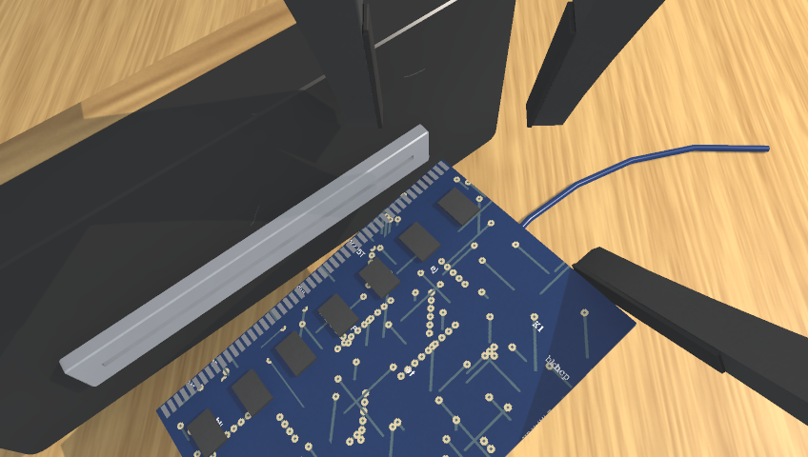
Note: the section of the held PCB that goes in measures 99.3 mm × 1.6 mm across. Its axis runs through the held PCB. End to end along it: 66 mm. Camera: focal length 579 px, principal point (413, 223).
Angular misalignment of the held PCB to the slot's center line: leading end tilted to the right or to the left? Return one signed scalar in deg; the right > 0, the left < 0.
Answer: -2
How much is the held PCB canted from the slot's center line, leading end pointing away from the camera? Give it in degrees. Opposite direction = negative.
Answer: 5
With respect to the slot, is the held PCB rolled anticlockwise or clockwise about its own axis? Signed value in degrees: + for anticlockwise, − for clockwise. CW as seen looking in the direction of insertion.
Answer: 10
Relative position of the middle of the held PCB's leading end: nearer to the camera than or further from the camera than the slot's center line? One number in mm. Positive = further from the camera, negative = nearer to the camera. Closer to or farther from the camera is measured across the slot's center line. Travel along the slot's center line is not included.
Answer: 0
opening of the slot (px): (272, 251)
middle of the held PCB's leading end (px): (306, 279)
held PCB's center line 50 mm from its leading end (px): (429, 423)
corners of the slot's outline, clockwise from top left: (109, 359), (407, 158), (408, 162), (113, 361)
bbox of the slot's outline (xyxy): [109, 158, 408, 361]
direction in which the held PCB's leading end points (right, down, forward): [-0.64, -0.61, 0.46]
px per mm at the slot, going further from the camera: 1.8
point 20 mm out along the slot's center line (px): (312, 304)
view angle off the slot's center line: 60°
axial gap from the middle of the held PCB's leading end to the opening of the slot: 13 mm
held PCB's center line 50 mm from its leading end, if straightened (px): (425, 431)
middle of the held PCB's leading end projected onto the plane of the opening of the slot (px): (280, 245)
